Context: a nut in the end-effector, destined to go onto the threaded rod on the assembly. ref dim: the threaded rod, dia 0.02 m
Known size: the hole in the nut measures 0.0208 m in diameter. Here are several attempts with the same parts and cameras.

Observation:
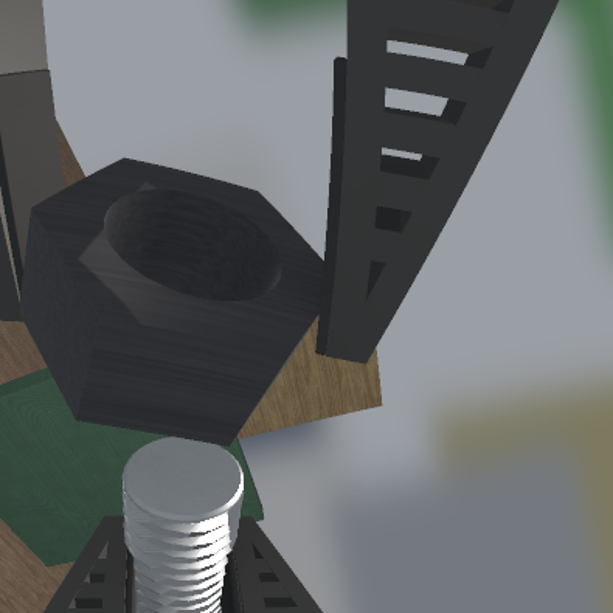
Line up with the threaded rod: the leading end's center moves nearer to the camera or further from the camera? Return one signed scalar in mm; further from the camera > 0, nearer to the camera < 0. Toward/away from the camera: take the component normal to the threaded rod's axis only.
-1.3
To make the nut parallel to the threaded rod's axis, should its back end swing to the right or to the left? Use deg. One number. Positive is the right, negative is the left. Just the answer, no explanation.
-15

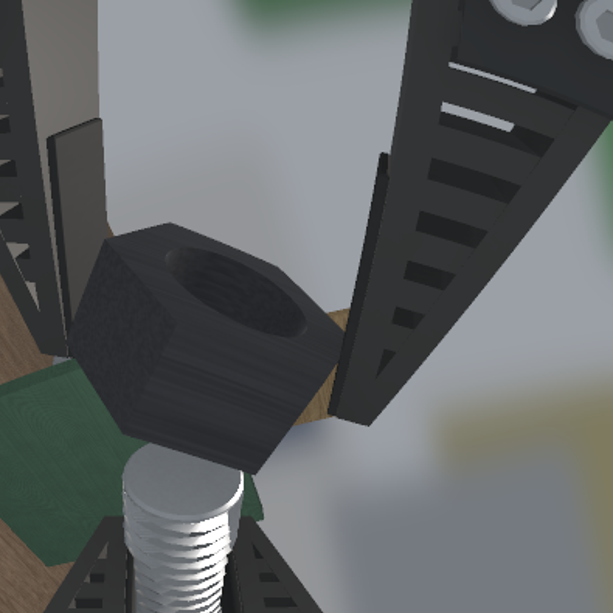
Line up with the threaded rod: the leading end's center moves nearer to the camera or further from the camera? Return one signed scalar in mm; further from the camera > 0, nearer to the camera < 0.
-4.3
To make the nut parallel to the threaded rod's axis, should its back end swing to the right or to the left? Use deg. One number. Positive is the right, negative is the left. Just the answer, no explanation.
-22

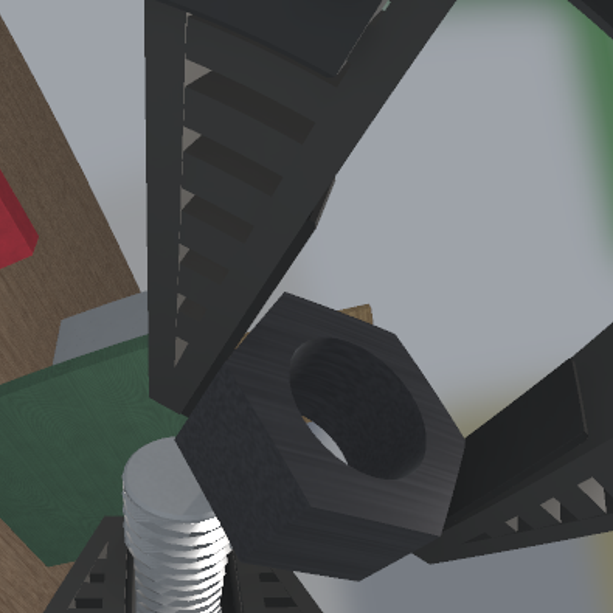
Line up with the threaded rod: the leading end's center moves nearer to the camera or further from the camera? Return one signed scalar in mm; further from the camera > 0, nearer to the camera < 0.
3.2
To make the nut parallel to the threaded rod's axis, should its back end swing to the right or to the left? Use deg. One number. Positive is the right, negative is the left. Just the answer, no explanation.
-20

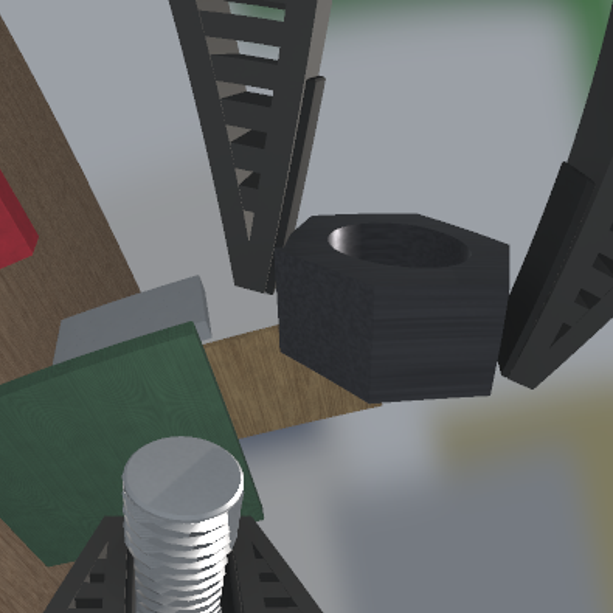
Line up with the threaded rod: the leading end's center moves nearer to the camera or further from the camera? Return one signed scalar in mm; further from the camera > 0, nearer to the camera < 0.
-18.3
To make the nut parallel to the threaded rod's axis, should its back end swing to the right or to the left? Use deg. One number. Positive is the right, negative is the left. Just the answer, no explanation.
10

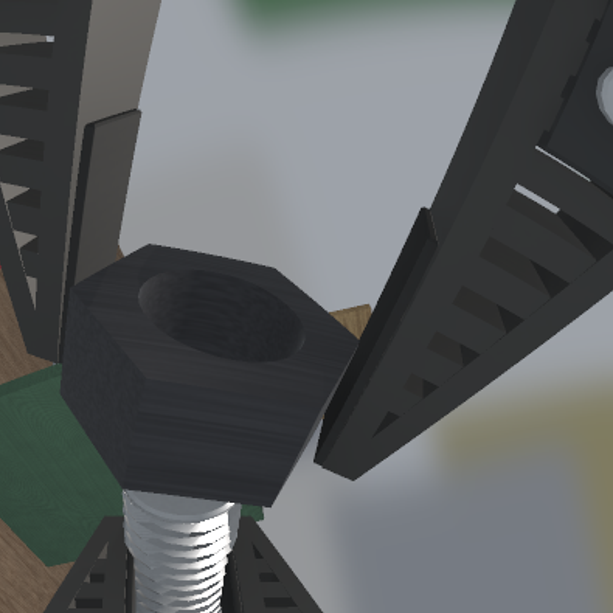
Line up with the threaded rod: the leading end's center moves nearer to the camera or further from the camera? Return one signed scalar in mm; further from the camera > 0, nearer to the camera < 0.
1.8
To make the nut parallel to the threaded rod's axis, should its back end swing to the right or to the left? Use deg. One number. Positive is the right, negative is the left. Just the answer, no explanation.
-10

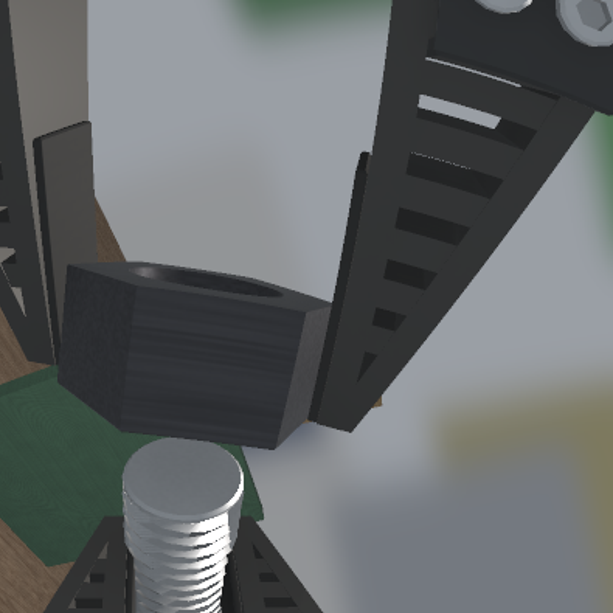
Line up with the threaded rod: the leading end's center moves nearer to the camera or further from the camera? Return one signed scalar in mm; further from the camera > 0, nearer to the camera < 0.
-0.4
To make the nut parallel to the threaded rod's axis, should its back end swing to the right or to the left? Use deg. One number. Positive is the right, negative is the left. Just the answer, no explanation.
-6

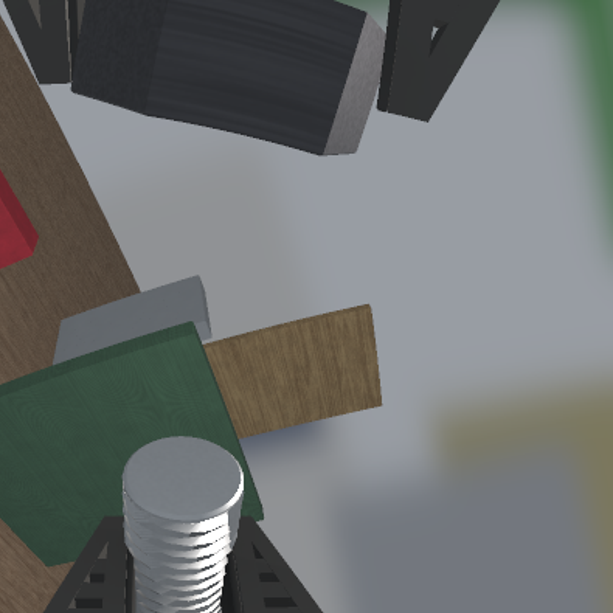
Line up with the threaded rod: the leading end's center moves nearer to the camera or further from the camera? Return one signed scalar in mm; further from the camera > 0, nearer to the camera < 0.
-11.2
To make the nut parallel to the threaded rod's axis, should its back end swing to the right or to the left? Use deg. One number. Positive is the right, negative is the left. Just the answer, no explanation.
-10

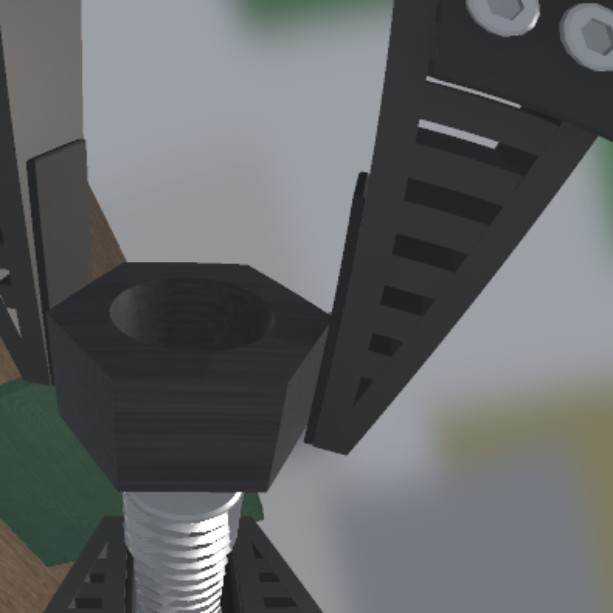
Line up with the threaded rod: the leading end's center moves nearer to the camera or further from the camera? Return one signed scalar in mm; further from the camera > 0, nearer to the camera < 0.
0.0
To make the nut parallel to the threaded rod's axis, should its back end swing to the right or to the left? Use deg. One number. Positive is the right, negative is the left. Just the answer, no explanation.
0
